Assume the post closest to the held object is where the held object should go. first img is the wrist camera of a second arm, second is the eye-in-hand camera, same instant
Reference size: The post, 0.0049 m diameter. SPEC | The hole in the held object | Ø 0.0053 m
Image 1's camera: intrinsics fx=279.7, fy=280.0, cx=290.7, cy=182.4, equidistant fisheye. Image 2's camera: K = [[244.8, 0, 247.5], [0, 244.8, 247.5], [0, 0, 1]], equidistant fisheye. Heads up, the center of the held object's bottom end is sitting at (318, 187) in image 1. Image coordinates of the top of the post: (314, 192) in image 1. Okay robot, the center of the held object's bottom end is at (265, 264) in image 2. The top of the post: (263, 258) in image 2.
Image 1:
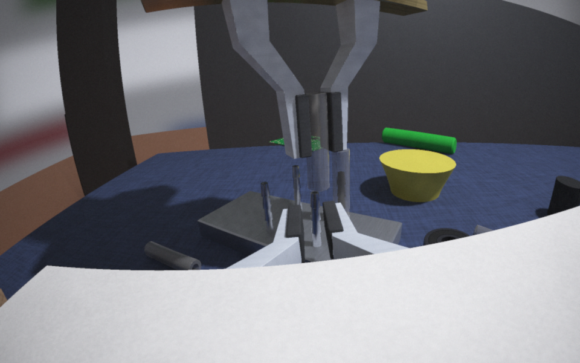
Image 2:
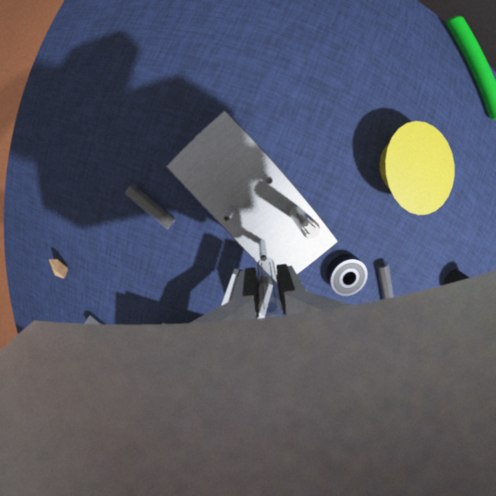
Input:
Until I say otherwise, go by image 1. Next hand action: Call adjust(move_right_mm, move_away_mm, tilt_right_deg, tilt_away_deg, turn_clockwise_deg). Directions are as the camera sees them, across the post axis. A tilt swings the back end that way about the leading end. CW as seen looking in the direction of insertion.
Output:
adjust(-2.0, 2.1, 0, 1, 0)
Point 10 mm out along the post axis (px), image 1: (313, 172)
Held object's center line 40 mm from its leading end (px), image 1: (315, 99)
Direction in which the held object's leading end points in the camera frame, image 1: [0.07, 0.92, 0.38]
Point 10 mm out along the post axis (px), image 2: (264, 264)
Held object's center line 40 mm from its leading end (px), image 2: (269, 303)
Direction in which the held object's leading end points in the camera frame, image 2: [0.02, -0.34, 0.94]
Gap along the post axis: 3.5 mm
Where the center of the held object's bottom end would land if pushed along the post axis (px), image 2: (265, 262)
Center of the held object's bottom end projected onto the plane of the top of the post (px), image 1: (319, 194)
